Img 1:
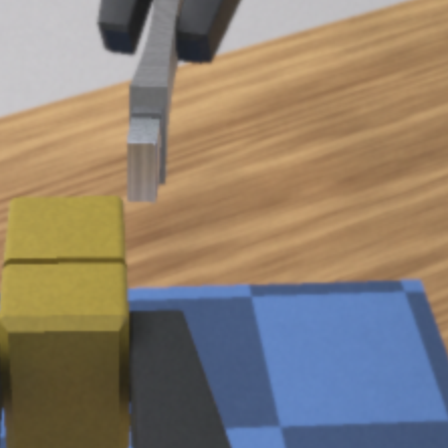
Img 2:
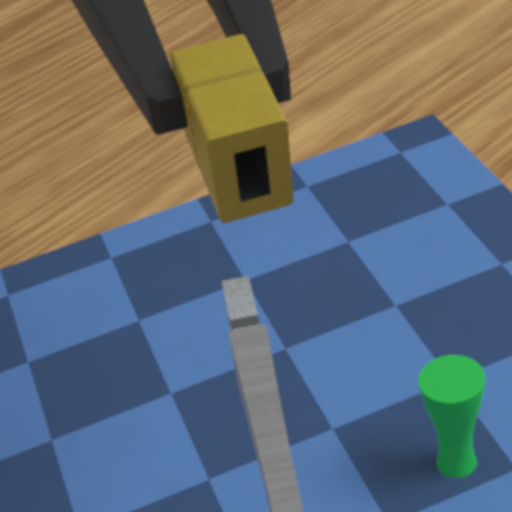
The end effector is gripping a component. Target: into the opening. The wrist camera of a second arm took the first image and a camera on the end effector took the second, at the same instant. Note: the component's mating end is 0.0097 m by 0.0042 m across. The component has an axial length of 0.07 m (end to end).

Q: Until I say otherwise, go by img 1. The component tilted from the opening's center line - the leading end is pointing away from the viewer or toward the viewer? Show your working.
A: Leading end at [141, 172]
50 mm back along its center line: [164, 40]
If it were straight, that would be at [129, 26]
The difference has a component of 14.0 px away from the viewer
At about 5.22 px/mm, that's 14.0 / 5.22 = 2.7 mm
Its rear end leans asin(2.7 / 50) = 3° that way, so its leading end points toward the viewer
=> toward

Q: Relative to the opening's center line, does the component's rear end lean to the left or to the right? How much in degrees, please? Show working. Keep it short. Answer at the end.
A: Leading end at [141, 172]
50 mm back along its center line: [164, 40]
If it were straight, that would be at [129, 26]
The difference has a component of 34.5 px to the right
At about 5.7 px/mm, that's 34.5 / 5.7 = 6.1 mm
Its rear end leans asin(6.1 / 50) = 7° that way, so its leading end points to the left
=> 7° right

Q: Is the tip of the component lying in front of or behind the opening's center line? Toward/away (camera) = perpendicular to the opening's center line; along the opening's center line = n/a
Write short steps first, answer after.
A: Img 1: leading end at [141, 172], opening at [68, 262]
Img 2: leading end at [237, 296], opening at [252, 174]
Let g be the gap along the axis, d the offset away from img 1's camera, and s the offset to the right in img 1
s ≈ 9.8 mm
In img 1 it looks 12.7 mm out along the axis: 0.58 g - 0.82 d + 0.05 s = 12.7
In img 2 it looks 15.7 mm out along the axis: 0.71 g + 0.68 d - 0.16 s = 15.7
Solving: g = 23.0 mm, d = 1.4 mm
=> behind

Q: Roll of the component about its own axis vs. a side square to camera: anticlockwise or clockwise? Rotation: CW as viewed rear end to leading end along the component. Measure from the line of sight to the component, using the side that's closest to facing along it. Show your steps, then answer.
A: Across its leading end, its midline runs from [127, 172] to [155, 173]
Square to the camera, that would run from [127, 170] to [155, 175]
So it's rolled about 9° clockwise
=> clockwise
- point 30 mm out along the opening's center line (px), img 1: [71, 142]
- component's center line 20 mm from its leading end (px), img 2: [262, 404]
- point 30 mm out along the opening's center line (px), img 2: [311, 306]
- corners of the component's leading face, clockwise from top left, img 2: [222, 280], [247, 275], [252, 310], [228, 315]
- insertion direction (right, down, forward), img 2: [-0.34, -0.81, 0.48]
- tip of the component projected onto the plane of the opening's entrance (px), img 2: [197, 194]
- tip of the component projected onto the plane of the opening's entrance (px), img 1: [148, 269]
